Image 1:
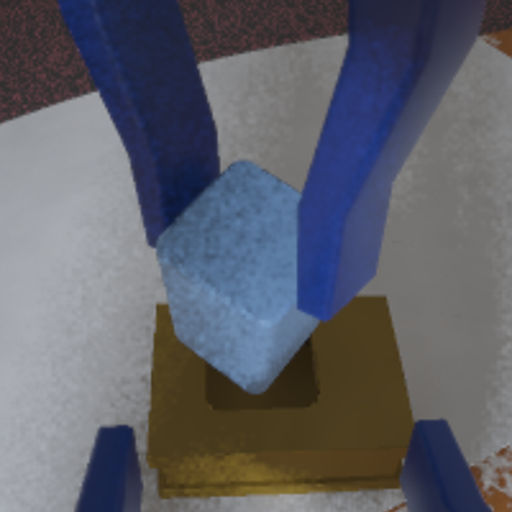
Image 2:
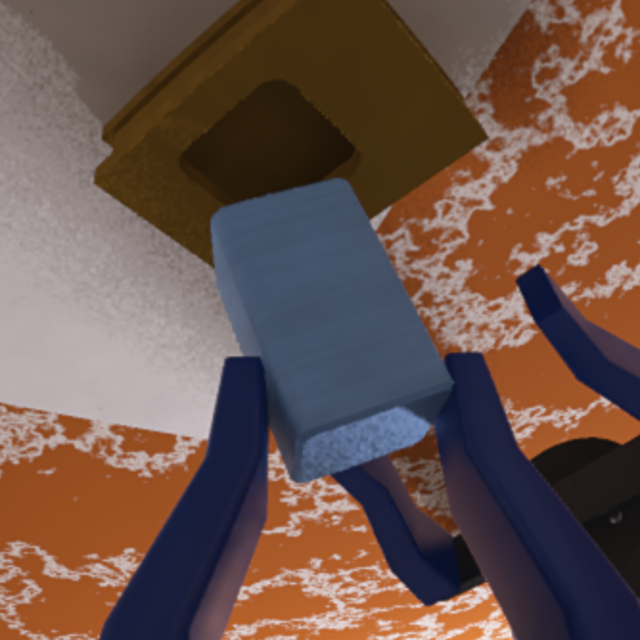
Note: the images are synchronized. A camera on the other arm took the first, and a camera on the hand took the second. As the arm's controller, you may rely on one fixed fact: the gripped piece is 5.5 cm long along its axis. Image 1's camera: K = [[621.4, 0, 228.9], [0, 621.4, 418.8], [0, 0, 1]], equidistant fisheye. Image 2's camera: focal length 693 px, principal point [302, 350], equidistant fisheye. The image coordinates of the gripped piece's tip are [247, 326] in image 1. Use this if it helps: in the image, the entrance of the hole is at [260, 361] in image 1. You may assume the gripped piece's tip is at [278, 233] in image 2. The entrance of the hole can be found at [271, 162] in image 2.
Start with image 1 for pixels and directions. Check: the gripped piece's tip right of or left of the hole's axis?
left
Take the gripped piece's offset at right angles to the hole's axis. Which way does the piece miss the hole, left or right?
left
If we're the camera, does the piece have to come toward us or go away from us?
away from us
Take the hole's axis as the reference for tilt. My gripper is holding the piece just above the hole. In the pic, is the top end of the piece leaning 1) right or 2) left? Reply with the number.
1
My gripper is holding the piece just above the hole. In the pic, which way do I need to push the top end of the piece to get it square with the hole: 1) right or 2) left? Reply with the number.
2
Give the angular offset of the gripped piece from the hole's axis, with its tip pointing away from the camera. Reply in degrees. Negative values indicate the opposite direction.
19
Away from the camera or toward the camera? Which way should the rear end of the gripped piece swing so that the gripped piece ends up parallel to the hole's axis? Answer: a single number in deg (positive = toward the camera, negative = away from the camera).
-19
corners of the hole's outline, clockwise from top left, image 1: [205, 322], [310, 318], [321, 405], [205, 410]
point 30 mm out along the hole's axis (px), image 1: [260, 299]
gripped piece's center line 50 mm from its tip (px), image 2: [361, 420]
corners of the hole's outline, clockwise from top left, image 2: [170, 164], [278, 72], [369, 162], [266, 239]
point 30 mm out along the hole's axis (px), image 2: [284, 236]
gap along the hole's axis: 22.4 mm
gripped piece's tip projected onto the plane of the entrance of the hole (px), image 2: [269, 179]
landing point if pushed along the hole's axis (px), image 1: [249, 370]
